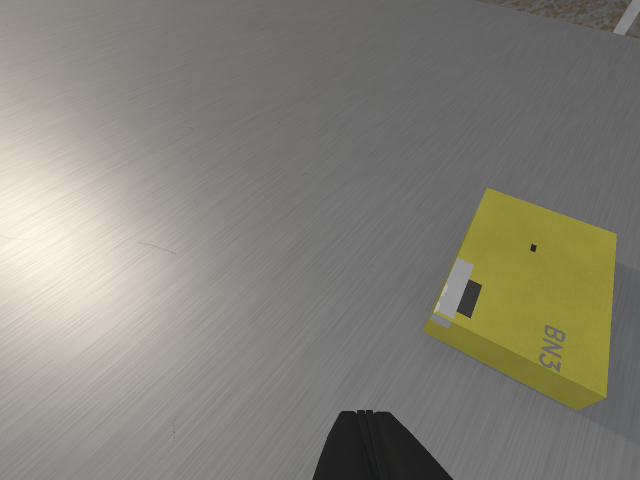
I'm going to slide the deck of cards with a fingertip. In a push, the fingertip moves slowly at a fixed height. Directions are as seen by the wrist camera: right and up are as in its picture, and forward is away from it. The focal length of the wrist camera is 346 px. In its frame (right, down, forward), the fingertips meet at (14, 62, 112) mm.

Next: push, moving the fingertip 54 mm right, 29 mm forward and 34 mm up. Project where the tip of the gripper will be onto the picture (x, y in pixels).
(488, 308)

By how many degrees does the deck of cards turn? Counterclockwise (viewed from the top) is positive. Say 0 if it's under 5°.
0

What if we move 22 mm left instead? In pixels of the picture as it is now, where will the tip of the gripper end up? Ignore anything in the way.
(294, 431)

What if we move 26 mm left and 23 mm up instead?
(282, 359)

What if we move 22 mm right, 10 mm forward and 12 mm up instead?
(421, 382)

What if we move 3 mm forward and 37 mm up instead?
(362, 315)

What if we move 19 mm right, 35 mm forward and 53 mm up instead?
(399, 260)
